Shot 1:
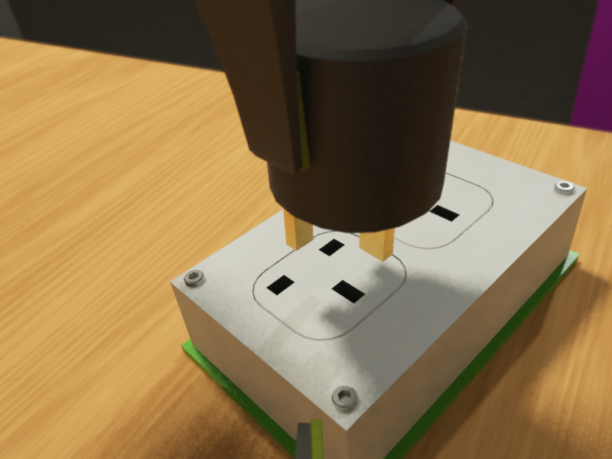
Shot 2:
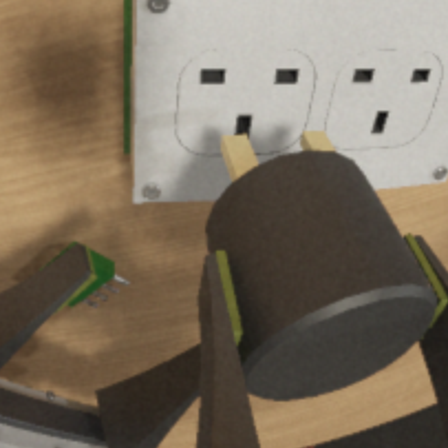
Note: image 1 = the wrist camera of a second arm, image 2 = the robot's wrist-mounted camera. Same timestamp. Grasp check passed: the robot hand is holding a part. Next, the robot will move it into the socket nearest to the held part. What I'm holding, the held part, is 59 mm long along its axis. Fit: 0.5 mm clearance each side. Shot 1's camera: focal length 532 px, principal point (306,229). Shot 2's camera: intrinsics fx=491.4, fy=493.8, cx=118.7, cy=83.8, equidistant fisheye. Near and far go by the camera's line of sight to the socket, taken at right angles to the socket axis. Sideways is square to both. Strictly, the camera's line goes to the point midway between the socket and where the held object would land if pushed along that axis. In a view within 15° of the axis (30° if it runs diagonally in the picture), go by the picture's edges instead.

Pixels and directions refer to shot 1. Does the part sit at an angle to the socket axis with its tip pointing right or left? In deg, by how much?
Left, 3 degrees

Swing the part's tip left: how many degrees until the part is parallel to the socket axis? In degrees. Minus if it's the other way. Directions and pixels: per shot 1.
-3

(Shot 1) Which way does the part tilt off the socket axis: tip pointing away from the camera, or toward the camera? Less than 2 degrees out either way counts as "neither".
neither

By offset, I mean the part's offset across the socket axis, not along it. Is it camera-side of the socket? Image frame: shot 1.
Yes.

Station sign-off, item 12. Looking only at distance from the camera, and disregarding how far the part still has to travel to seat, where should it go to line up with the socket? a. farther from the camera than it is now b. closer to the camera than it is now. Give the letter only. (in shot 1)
a

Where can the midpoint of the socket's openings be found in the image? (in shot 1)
(329,279)

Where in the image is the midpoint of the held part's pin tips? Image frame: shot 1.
(354,240)

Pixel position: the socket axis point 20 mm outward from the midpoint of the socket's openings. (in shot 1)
(324,226)

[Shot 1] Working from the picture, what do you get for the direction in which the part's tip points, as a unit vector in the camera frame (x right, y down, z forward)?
[0.04, 0.78, 0.62]

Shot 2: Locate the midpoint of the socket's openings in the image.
(246,105)

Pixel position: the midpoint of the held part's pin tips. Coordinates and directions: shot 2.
(266,166)

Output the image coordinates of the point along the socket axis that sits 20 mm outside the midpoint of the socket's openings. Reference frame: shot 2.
(263,145)

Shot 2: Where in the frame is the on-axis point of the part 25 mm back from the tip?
(295,234)

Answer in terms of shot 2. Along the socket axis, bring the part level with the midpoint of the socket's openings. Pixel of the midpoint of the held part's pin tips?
(251,129)

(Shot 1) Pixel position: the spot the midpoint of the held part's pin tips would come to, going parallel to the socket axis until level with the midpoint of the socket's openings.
(356,287)

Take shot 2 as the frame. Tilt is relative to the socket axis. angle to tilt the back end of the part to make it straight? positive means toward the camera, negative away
+3°

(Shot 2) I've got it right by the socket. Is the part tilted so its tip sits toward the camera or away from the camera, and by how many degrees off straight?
Tip toward the camera, 3°
